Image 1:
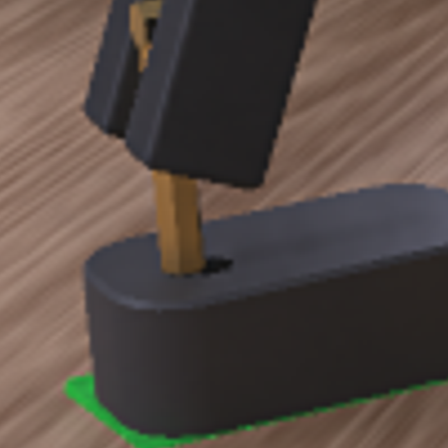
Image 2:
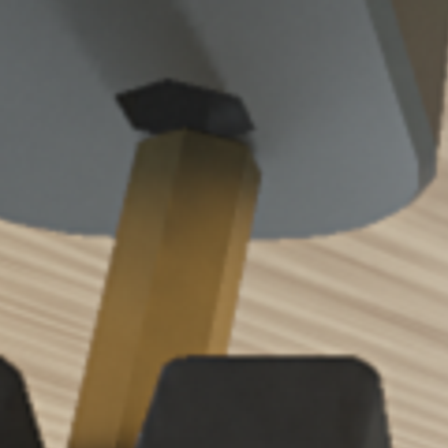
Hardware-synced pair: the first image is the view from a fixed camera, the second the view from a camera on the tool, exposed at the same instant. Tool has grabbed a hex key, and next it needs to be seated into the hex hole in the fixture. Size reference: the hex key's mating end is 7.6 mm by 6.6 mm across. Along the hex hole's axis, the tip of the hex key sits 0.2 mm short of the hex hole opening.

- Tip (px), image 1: [184, 269]
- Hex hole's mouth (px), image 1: [209, 265]
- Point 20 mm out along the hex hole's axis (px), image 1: [199, 149]
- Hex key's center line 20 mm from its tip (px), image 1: [172, 151]
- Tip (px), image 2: [202, 151]
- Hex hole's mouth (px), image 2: [185, 113]
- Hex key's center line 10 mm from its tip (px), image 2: [168, 308]
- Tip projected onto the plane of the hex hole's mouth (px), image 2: [202, 148]
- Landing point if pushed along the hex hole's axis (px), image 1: [184, 270]
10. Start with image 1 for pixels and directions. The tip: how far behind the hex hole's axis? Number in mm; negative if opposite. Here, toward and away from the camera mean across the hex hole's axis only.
-1
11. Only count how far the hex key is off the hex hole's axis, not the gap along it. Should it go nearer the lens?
No
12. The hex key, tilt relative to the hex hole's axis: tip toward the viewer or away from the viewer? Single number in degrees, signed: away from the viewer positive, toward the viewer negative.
-1
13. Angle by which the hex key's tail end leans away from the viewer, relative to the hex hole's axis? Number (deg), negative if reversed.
+1
